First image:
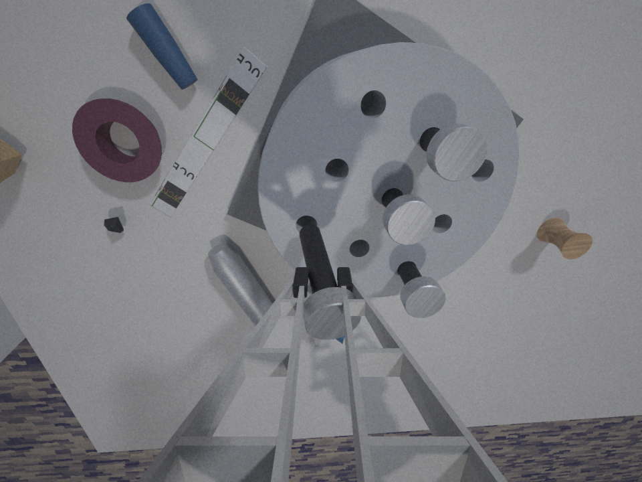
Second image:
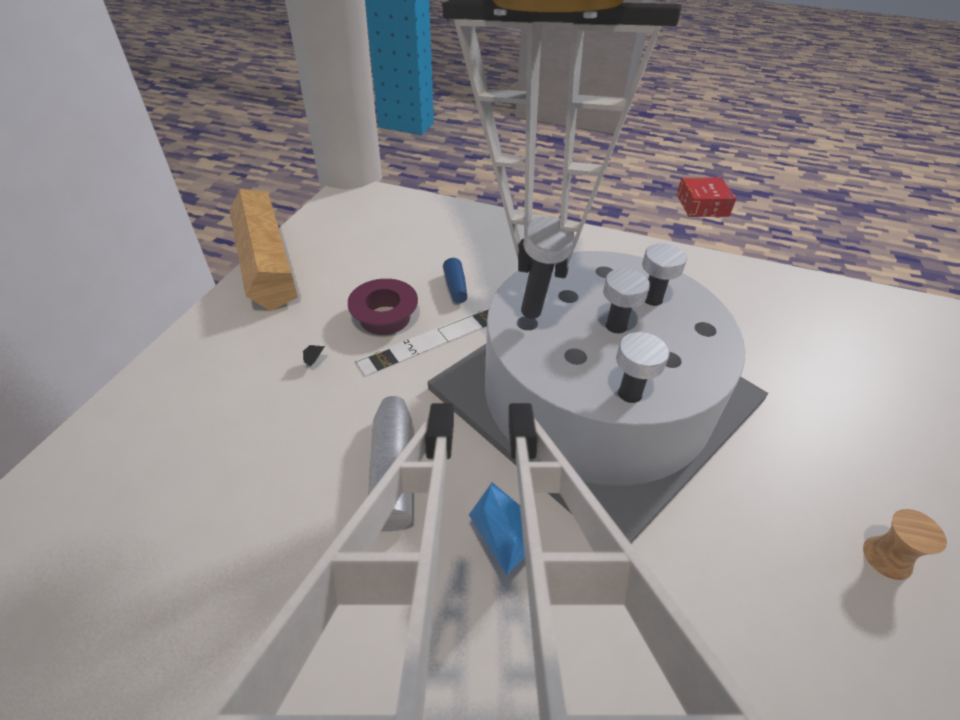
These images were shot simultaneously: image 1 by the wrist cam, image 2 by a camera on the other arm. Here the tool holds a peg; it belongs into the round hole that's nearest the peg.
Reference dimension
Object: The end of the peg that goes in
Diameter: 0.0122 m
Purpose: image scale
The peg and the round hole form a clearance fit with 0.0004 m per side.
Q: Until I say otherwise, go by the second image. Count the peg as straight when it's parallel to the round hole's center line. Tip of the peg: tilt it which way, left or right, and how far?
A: 5° to the right

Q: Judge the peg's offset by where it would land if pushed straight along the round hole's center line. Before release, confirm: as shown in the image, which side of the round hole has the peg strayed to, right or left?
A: Right

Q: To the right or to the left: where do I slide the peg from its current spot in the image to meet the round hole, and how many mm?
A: To the left, 1.5 mm

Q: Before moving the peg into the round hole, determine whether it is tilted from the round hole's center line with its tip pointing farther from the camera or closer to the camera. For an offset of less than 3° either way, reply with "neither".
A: Farther

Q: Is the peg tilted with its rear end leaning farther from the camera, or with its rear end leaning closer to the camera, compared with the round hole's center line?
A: Closer

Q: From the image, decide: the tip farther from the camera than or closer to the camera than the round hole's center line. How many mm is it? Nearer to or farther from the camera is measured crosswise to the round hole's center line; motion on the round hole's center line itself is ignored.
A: Closer, 0.3 mm
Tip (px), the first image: (309, 233)
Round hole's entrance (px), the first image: (306, 225)
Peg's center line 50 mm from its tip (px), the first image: (327, 300)
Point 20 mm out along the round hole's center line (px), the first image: (307, 241)
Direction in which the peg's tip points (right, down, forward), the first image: [-0.19, -0.62, 0.76]
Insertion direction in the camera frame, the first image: [-0.08, -0.49, 0.87]
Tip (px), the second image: (531, 310)
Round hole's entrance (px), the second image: (527, 323)
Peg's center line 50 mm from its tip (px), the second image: (546, 250)
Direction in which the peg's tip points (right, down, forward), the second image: [-0.08, 0.55, 0.83]
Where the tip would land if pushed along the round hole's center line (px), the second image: (529, 323)
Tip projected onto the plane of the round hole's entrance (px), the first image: (309, 225)
